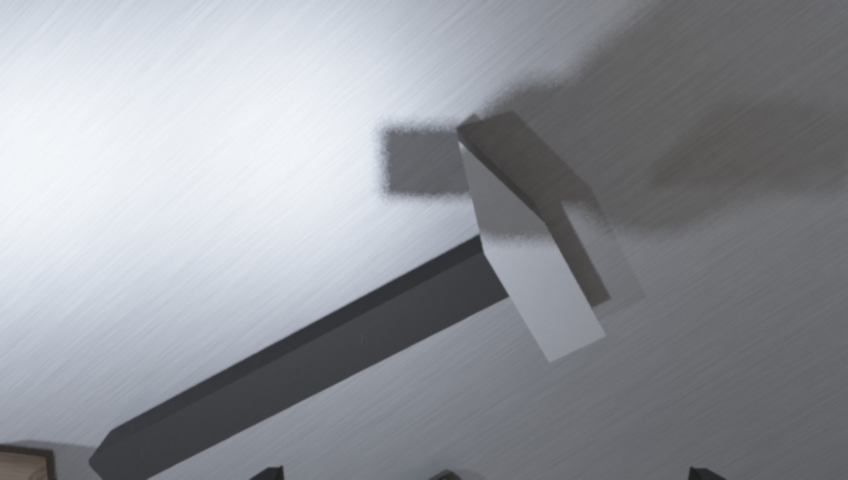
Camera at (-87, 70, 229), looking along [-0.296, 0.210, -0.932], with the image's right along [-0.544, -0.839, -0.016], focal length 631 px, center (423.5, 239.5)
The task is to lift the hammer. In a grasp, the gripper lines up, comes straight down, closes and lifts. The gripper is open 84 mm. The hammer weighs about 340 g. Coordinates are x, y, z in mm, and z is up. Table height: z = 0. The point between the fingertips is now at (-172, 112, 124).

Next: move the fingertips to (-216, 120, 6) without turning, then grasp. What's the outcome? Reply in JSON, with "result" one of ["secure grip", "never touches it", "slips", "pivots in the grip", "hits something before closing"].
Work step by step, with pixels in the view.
Open fingertips: (397, 351) and (604, 351)
Their height above the table: 6 mm
Way in: a finger hits the hammer at (382, 360).
Answer: {"result": "hits something before closing"}

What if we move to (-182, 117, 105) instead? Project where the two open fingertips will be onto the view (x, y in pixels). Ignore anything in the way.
(308, 458) and (655, 459)

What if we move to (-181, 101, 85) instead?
(368, 378) and (684, 378)
